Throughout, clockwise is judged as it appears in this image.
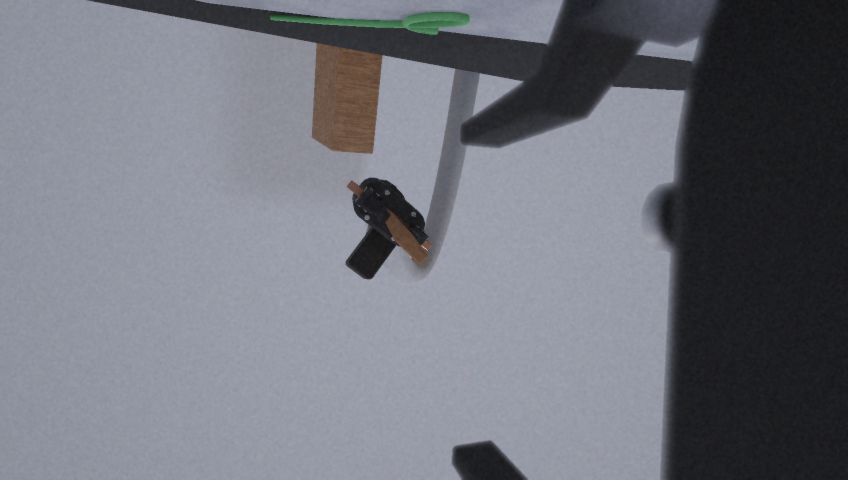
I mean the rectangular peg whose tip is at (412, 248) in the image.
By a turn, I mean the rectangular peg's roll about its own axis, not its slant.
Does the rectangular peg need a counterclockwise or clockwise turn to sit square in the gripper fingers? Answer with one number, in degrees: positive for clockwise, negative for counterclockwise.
-7
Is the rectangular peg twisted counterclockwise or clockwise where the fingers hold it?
Clockwise
